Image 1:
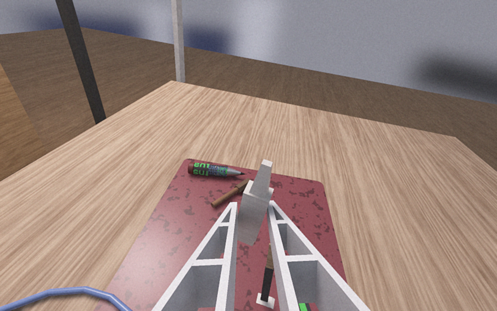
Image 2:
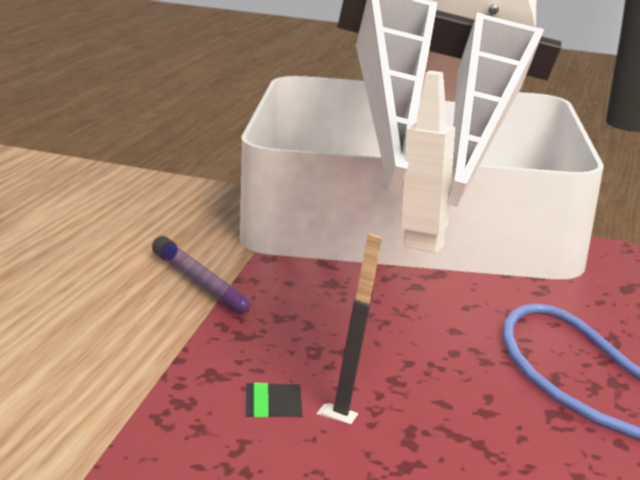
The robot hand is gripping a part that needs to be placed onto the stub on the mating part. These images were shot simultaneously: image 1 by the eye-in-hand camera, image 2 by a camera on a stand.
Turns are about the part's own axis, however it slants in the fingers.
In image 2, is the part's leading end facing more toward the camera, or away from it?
away
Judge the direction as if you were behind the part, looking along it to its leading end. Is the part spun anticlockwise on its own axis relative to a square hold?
no
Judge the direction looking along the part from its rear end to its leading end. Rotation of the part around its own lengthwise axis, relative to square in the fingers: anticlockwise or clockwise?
clockwise
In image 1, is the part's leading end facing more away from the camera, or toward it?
away
